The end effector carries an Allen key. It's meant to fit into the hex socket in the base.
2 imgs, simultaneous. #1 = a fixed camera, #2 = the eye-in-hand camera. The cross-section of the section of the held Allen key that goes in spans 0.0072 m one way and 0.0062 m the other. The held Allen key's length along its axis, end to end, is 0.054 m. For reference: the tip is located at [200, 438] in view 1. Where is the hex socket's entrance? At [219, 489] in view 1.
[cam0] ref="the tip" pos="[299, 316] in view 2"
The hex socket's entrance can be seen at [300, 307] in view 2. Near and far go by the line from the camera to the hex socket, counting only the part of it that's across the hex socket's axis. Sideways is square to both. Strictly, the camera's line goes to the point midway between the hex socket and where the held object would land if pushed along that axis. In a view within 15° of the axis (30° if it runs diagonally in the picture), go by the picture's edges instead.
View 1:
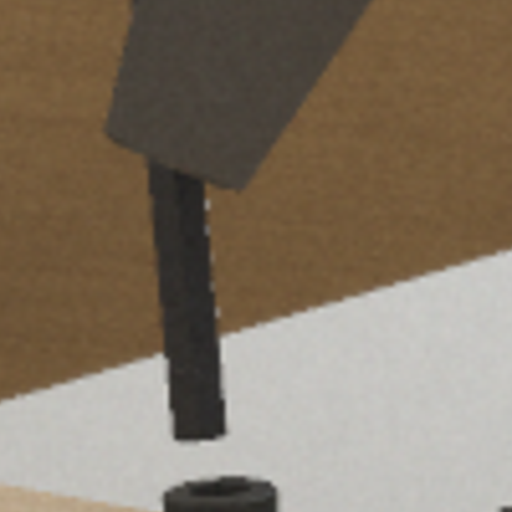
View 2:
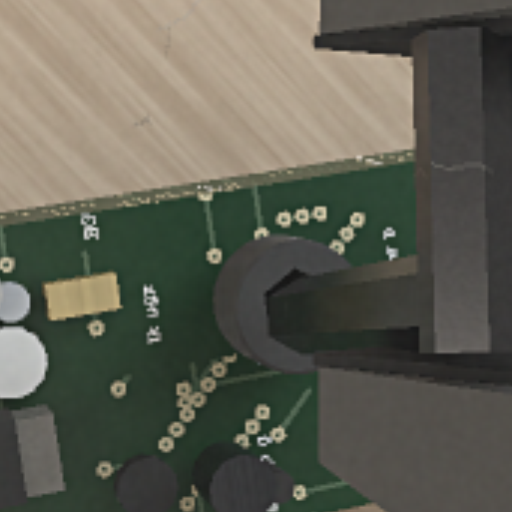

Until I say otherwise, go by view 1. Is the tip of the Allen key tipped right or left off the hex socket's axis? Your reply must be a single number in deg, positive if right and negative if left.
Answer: 1
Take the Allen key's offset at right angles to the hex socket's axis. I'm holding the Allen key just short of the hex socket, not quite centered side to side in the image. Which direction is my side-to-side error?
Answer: Leftward.
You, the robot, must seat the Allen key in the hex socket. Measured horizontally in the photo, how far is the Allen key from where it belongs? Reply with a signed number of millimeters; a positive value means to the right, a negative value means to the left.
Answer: -1.7 mm
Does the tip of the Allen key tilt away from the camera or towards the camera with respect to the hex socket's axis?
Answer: Towards
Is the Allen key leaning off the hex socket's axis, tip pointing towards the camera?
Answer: Yes
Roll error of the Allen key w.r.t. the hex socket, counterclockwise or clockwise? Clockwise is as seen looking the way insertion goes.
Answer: Clockwise
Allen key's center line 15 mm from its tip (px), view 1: [188, 309]
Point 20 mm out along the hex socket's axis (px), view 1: [207, 320]
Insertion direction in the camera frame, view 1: [0.09, 0.98, 0.20]
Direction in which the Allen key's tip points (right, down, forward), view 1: [0.10, 0.99, 0.08]
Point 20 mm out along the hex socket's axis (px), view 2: [358, 328]
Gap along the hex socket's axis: 6.2 mm
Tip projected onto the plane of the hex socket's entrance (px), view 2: [283, 310]
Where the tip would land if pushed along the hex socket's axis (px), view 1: [204, 491]
